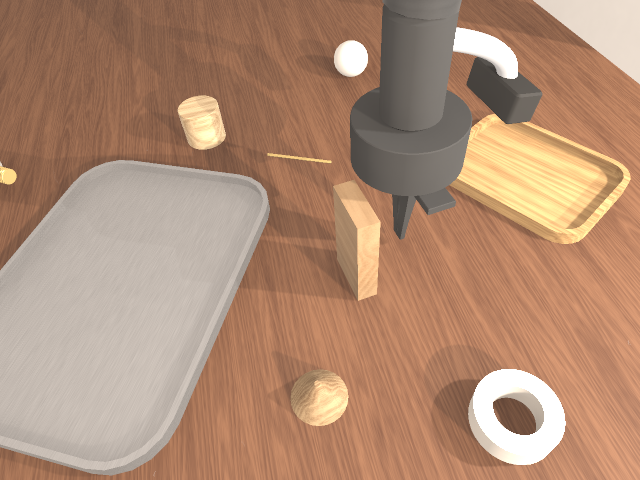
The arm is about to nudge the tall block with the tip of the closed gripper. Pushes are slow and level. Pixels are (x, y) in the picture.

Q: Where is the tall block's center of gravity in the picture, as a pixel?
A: [356, 243]
